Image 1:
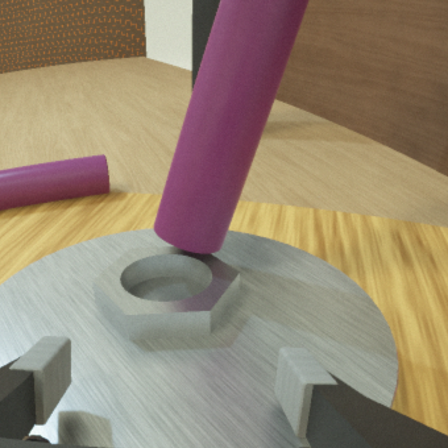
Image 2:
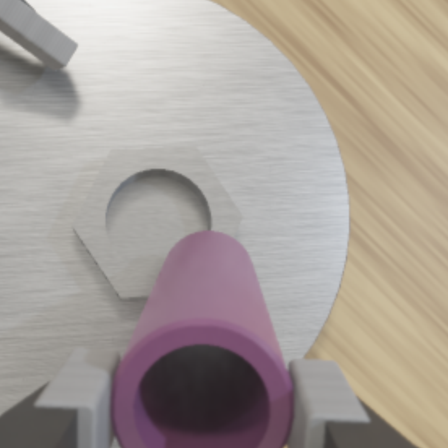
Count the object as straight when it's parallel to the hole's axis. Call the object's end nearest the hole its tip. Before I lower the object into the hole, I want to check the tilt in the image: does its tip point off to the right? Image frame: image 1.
No

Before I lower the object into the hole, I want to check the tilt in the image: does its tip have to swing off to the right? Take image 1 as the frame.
Yes

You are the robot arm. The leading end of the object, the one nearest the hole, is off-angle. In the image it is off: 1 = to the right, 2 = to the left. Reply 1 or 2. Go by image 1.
2

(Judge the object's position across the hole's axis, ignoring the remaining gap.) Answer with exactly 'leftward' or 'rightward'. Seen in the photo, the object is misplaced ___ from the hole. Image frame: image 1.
rightward

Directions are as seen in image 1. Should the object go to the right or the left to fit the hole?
It should go to the left.

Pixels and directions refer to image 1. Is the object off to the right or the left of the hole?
It's off to the right.

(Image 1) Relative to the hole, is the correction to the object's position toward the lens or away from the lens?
Toward the lens

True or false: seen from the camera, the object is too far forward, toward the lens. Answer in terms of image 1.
False

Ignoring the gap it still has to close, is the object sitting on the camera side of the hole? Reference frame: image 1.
No
